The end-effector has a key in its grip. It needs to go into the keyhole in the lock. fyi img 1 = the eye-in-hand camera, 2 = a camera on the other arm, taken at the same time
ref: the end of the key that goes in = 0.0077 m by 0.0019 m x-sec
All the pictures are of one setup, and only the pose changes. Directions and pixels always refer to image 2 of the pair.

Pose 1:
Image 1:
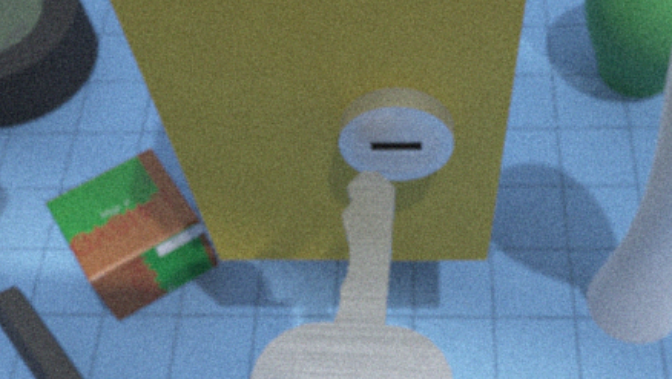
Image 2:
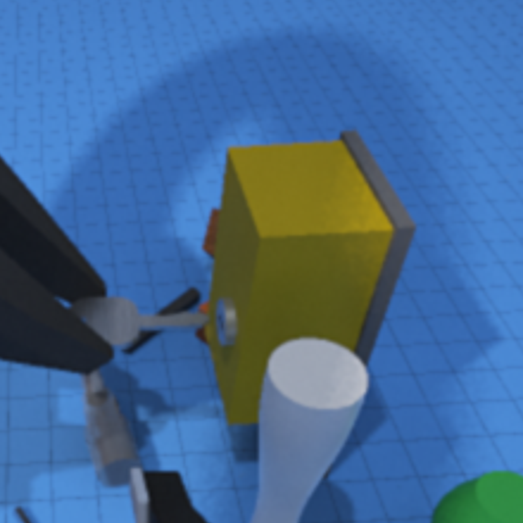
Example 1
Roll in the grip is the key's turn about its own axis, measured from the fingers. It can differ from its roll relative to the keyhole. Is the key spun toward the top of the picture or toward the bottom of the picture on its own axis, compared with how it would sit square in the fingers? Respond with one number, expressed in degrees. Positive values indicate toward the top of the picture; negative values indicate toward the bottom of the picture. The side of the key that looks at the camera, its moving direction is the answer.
6
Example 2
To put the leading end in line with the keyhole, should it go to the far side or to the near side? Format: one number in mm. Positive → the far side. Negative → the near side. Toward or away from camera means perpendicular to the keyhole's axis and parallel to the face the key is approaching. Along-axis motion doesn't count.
-4
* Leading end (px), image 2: [208, 319]
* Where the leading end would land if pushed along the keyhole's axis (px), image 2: [219, 318]

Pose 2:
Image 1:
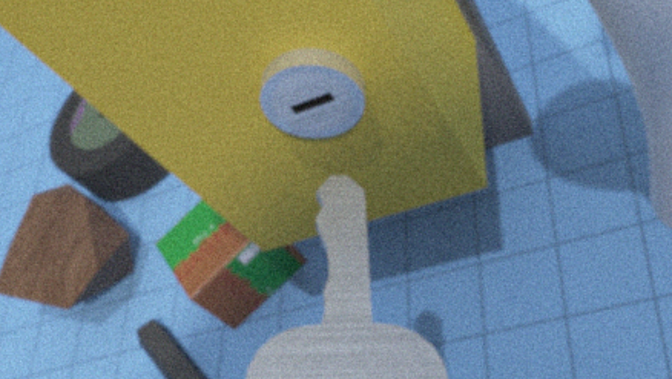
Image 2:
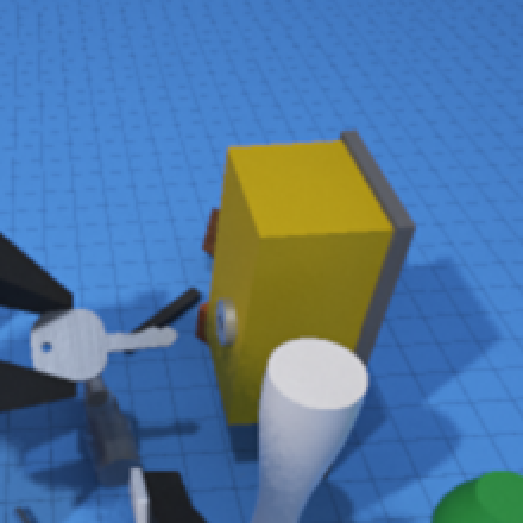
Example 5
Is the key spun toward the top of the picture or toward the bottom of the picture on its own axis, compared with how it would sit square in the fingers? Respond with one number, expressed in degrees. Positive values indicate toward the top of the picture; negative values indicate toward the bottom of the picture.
0
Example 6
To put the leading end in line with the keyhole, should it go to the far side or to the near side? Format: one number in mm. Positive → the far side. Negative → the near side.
4
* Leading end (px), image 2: [176, 335]
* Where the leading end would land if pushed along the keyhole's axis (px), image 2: [223, 332]

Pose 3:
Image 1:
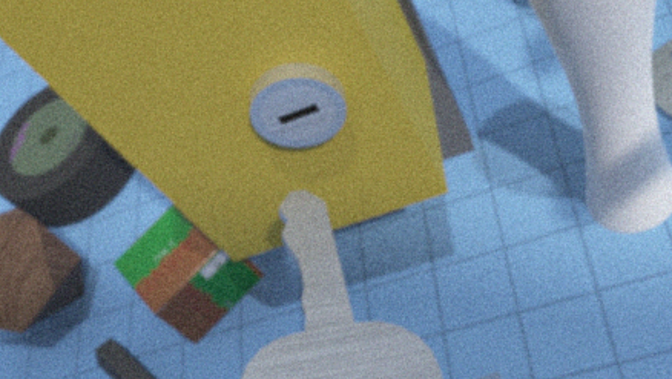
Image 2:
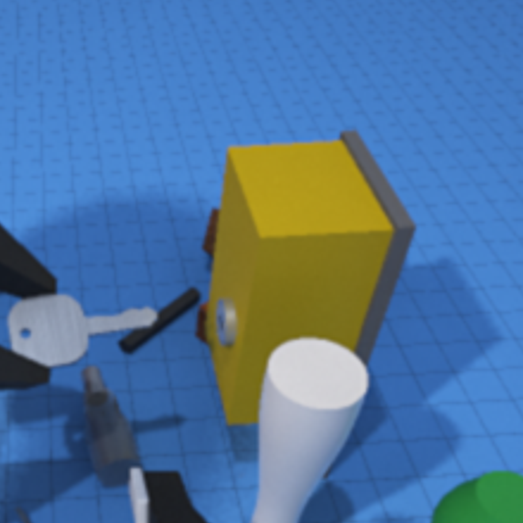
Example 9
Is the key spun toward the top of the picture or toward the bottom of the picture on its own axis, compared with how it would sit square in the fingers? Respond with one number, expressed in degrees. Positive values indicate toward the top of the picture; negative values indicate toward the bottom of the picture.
1
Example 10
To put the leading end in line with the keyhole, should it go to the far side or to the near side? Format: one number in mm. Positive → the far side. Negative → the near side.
7
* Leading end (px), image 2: [156, 315]
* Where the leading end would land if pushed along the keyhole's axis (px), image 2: [224, 311]
